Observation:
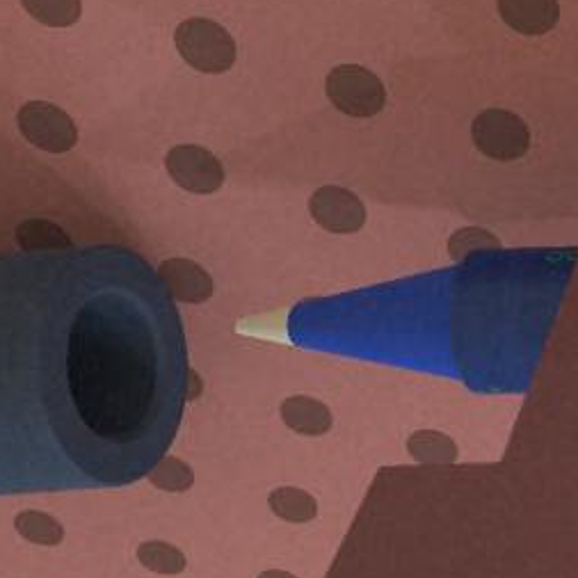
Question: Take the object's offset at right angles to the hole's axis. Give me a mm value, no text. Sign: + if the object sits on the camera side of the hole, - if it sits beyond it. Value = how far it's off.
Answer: 2
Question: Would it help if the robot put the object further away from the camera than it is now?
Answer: Yes
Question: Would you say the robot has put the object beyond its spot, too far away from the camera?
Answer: No
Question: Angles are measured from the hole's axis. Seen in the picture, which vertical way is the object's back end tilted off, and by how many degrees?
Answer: Down, 3°
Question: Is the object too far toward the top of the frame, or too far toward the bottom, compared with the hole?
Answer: Too far toward the top
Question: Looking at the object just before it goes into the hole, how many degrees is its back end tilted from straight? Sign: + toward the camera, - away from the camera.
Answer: +2°
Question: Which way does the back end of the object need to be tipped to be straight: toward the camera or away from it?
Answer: The back end needs to be tipped away from the camera.
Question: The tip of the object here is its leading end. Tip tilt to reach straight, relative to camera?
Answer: 2° toward the camera.
